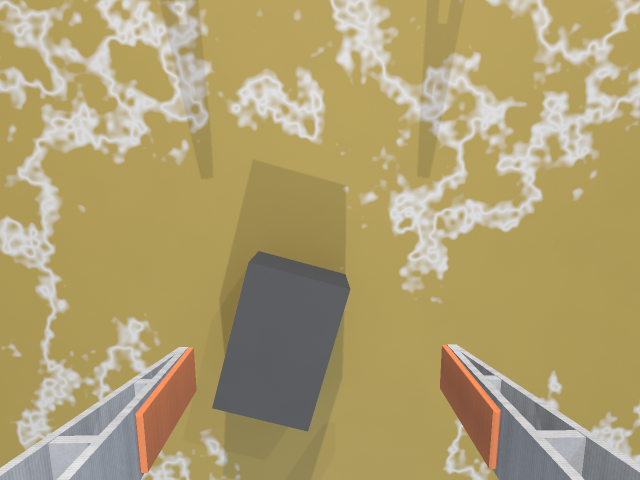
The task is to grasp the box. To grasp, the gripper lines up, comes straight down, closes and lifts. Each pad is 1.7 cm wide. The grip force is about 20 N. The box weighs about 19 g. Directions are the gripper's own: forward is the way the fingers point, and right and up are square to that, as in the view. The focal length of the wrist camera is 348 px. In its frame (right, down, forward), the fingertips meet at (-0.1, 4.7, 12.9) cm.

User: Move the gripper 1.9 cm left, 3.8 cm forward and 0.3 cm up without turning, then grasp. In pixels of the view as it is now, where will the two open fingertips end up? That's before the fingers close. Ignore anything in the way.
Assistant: (182, 323) and (373, 321)

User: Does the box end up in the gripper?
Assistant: Yes.
